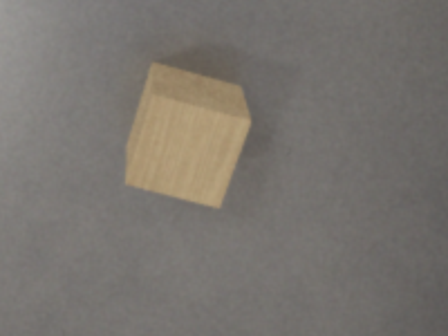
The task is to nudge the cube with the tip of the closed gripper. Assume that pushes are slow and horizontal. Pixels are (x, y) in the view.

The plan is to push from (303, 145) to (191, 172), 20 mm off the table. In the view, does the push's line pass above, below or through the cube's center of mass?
Below it

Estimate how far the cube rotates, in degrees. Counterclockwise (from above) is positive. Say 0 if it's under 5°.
-23
